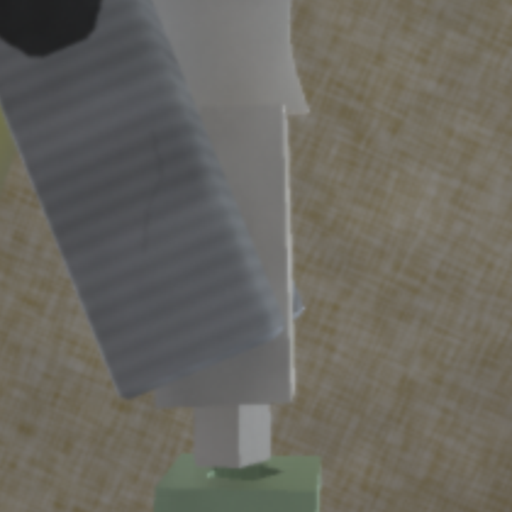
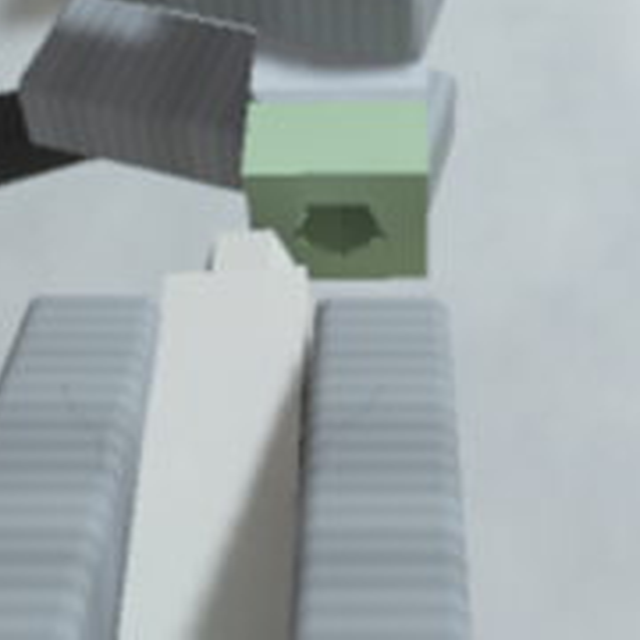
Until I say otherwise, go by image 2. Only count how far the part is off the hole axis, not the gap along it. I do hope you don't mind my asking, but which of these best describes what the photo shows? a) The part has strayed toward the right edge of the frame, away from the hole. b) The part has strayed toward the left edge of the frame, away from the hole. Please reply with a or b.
b
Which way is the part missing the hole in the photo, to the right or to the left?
It's missing it to the left.
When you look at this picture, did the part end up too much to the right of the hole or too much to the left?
left
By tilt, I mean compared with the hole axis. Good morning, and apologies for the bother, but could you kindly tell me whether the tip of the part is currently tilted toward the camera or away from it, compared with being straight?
Away
